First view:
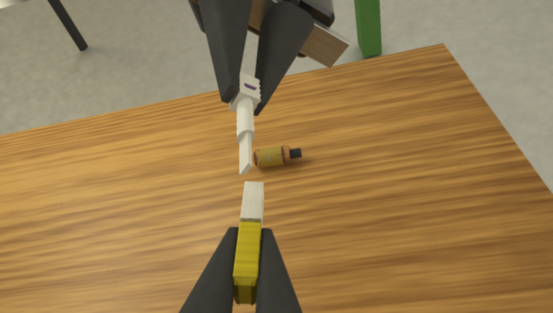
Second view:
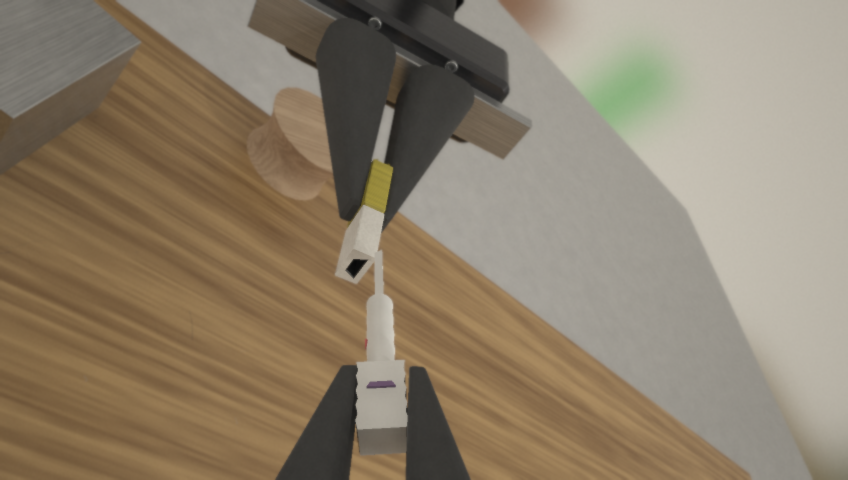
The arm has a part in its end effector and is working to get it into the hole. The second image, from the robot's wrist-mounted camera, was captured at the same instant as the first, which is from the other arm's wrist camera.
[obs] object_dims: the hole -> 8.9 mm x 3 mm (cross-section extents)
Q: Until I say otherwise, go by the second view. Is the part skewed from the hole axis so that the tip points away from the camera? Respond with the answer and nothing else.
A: yes

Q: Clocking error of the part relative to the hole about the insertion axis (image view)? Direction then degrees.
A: CCW 28 deg

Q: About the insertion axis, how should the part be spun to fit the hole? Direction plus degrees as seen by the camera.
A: CW 28°

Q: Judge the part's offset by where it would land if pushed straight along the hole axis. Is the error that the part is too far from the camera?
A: No

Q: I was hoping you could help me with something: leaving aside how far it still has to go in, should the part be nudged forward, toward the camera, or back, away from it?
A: back

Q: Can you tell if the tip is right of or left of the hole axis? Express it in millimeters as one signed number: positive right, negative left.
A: 5.9

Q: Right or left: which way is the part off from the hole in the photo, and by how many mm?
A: Right, 5.9 mm
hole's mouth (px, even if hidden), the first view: (254, 194)
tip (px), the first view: (246, 169)
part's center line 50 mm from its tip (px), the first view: (244, 86)
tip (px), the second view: (378, 259)
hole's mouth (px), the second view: (355, 267)
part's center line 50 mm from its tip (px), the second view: (382, 431)
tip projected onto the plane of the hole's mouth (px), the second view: (380, 251)
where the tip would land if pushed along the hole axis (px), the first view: (245, 174)

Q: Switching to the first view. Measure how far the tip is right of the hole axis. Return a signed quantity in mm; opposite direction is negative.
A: -3.9

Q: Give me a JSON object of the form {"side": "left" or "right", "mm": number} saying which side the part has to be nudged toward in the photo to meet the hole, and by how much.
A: {"side": "right", "mm": 3.9}
